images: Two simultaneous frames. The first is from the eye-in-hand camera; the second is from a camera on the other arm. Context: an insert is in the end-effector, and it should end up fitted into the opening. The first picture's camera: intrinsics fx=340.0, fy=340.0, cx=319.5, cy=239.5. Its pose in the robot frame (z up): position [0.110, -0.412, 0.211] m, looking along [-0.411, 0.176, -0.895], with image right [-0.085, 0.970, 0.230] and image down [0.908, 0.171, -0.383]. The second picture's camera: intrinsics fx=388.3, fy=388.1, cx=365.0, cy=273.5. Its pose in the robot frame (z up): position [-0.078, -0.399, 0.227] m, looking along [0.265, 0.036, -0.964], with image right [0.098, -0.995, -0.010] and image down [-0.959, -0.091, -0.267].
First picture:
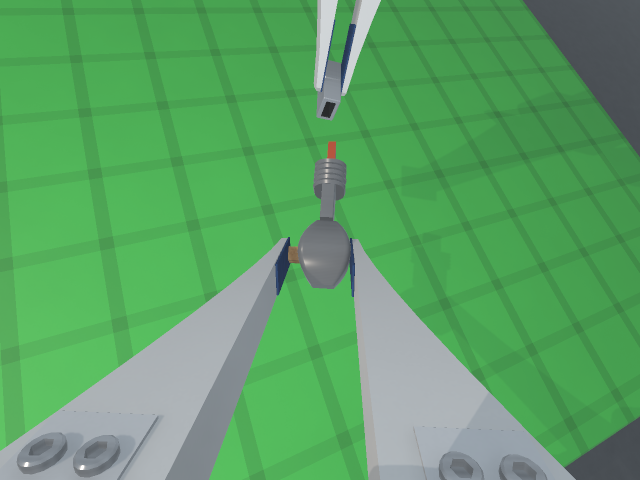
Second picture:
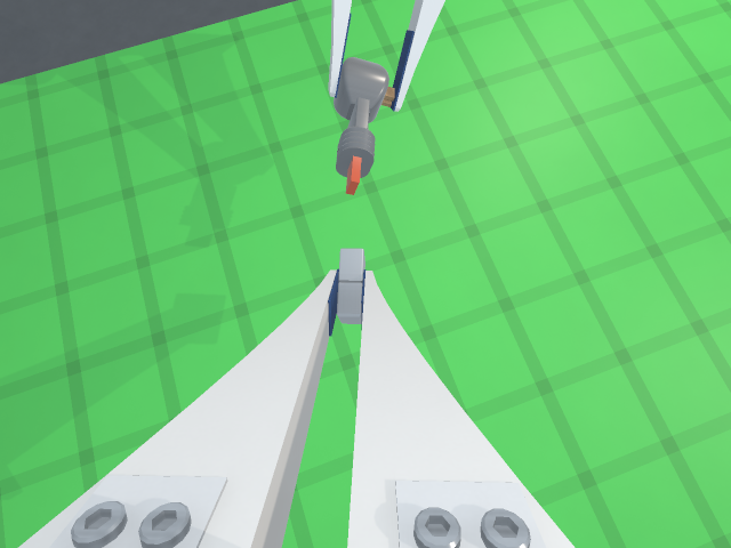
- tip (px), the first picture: [332, 147]
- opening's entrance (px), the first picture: [328, 109]
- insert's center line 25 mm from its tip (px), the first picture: [329, 193]
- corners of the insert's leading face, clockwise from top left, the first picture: [328, 141], [335, 141], [335, 152], [329, 152]
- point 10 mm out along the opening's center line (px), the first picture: [327, 125]
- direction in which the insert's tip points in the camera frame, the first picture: [0.07, -0.95, 0.29]
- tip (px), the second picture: [352, 188]
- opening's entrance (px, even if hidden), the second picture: [353, 255]
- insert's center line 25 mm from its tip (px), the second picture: [356, 141]
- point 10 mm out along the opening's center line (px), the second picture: [354, 233]
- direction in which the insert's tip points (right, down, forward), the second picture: [-0.06, 0.92, -0.38]
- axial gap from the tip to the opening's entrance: 27.7 mm
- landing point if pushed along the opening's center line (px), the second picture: [349, 249]
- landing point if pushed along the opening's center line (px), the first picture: [333, 102]
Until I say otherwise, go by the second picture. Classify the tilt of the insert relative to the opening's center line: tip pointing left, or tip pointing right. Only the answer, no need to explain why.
left
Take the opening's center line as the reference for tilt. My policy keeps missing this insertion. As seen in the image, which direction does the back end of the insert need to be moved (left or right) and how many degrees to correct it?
Left, 2 degrees
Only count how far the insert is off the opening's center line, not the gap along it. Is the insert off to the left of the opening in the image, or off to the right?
It's off to the left.
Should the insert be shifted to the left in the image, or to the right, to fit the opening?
It should be shifted to the right.
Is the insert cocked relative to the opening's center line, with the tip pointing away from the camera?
no
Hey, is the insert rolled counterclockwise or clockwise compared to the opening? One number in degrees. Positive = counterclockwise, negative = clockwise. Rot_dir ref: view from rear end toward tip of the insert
+17
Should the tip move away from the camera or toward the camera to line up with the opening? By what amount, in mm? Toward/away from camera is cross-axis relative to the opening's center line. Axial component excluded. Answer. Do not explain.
5.9 mm away
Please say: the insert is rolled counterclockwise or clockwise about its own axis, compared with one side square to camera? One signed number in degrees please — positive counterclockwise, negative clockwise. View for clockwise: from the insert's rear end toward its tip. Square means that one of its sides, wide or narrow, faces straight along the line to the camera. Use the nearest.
+11
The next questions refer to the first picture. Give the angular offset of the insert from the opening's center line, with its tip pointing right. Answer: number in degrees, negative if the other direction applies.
+2
